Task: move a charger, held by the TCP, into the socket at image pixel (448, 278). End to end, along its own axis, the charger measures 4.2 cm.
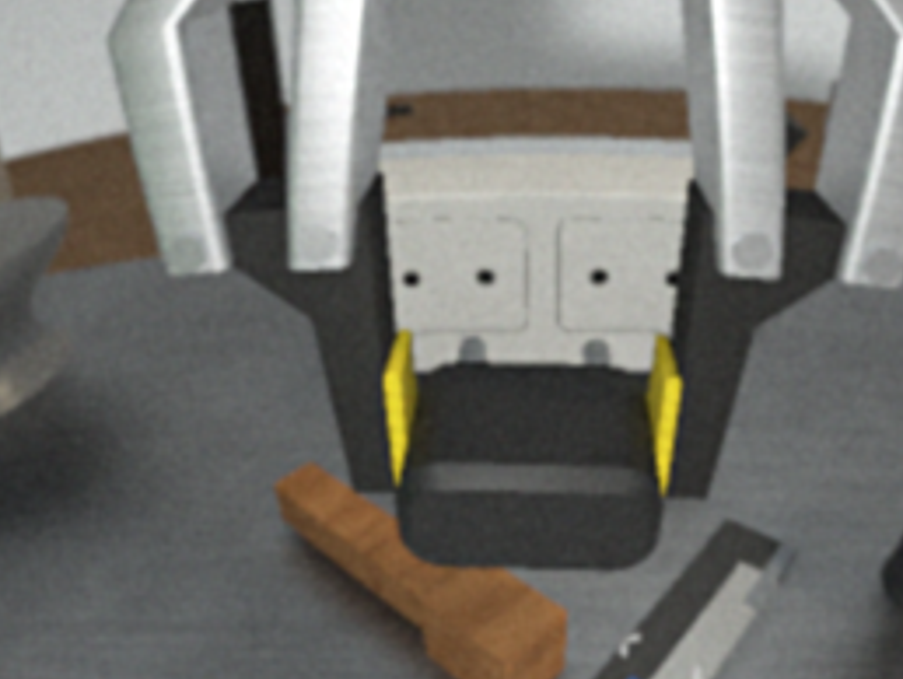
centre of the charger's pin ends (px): (534, 347)
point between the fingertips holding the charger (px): (530, 467)
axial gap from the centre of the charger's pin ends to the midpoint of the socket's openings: 79.5 mm
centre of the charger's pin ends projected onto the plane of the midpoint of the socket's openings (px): (539, 188)
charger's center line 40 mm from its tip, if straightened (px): (528, 515)
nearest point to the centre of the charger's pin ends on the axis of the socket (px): (402, 468)
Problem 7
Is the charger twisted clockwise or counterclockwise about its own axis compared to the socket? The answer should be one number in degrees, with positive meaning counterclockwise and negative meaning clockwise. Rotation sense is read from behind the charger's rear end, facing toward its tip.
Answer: -1.6
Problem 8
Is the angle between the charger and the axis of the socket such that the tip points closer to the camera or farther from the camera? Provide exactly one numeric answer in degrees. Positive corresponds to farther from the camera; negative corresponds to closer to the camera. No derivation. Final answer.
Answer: -0.6
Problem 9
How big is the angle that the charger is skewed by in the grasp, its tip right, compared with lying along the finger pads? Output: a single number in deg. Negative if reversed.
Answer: 0.5
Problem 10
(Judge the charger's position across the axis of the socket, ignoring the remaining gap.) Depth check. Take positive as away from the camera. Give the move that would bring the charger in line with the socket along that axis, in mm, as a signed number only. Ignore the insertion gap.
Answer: +27.9
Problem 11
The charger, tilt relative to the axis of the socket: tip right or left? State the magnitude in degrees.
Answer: left, 0.2 deg
